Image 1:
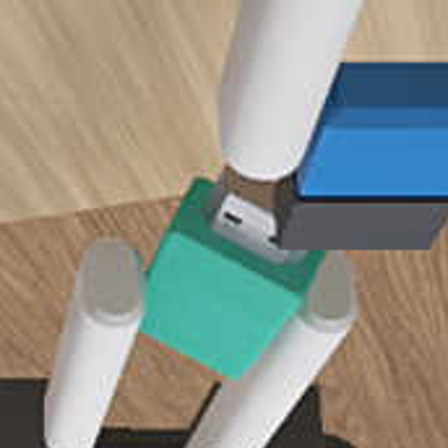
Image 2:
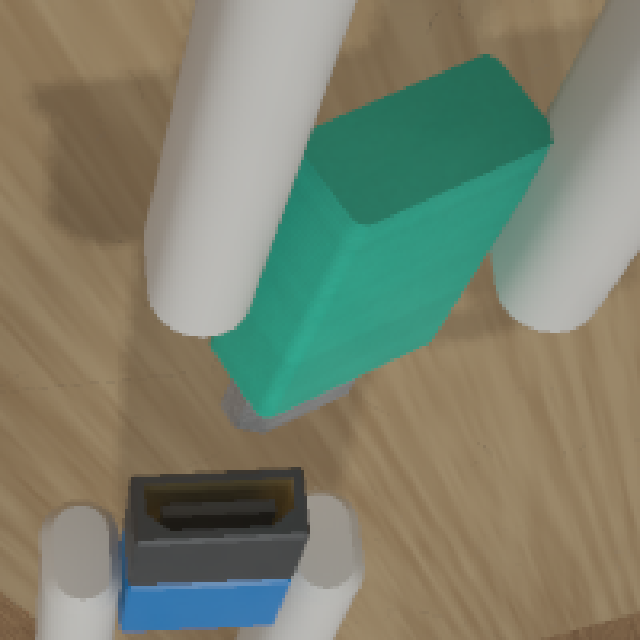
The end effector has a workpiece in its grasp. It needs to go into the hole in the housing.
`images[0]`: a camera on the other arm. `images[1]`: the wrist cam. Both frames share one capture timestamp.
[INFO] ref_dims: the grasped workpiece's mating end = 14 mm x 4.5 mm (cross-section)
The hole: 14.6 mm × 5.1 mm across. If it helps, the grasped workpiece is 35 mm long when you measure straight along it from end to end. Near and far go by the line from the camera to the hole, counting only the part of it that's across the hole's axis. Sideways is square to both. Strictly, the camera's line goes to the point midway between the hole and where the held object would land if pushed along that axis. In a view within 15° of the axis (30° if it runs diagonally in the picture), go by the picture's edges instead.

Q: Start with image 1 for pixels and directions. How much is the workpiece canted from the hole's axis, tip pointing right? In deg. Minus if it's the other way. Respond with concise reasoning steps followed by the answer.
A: Tip at (273, 197)
30 mm back along its center line: (204, 309)
If it were straight, that would be at (230, 316)
The difference has a component of 26.2 px left
At about 7.1 px/mm, that's 26.2 / 7.1 = 3.7 mm
Its tail end leans asin(3.7 / 30) = 7° that way, so its tip points right
=> +7
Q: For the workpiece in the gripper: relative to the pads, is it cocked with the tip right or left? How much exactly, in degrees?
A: right, 3°
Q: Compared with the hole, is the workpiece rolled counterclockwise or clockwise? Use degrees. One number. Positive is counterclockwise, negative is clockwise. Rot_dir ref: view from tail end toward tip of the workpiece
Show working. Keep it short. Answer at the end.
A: Across its tip, its midline runs from (221, 170) to (325, 224)
Matched to the hole, that would run from (216, 193) to (330, 201)
So it's rolled about 27° counterclockwise
=> +27
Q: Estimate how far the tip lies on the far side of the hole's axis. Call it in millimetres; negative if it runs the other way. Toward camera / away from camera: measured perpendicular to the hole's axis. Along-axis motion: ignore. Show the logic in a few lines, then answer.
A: Image 1: tip at (273, 197), hole at (349, 221)
Image 2: tip at (292, 396), hole at (219, 504)
Let g be the gap along the axis, d the offset away from image 1's camera, and s the offset to the right in image 1
s ≈ -9.2 mm
In image 1 it looks 0.8 mm out along the axis: 0.57 g - 0.82 d - 0.04 s = 0.8
In image 2 it looks 11.5 mm out along the axis: 0.46 g + 0.66 d - 0.6 s = 11.5
Solving: g = 6.9 mm, d = 4.3 mm
=> +4.3
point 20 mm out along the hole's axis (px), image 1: (308, 307)
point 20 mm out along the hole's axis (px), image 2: (248, 400)
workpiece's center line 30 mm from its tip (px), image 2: (401, 187)
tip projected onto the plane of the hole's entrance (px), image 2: (280, 432)
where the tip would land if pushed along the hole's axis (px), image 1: (286, 163)
